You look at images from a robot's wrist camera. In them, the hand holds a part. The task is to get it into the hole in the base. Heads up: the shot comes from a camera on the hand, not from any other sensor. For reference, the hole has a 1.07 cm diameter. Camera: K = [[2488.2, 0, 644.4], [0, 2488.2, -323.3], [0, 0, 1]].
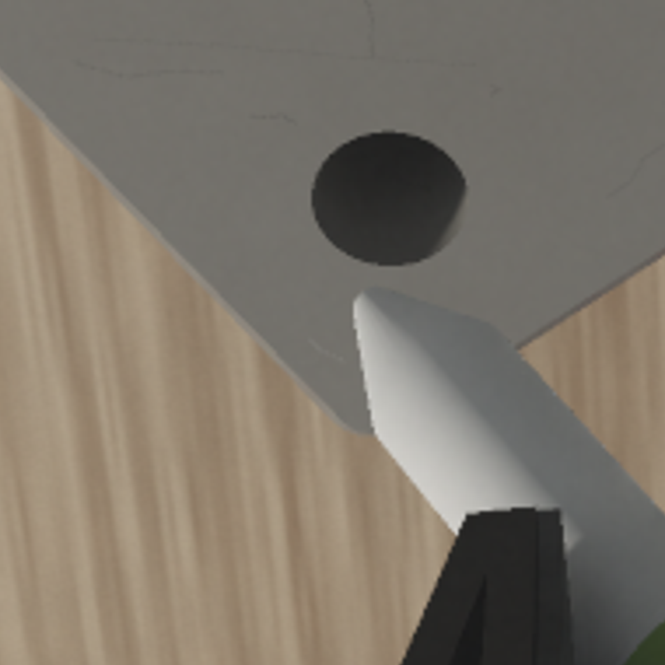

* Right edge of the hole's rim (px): x=467, y=207

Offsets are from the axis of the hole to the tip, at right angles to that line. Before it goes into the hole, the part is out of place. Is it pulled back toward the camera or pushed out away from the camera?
Pushed out
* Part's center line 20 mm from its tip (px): x=539, y=501

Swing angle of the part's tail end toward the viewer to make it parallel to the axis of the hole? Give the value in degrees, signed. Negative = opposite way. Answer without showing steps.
4

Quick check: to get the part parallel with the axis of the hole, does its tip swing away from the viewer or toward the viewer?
Away
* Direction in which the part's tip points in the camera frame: [-0.58, -0.41, 0.70]
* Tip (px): x=369, y=302

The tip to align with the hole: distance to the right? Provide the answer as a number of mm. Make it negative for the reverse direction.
0.5
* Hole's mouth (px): x=390, y=199
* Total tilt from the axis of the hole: 35 degrees
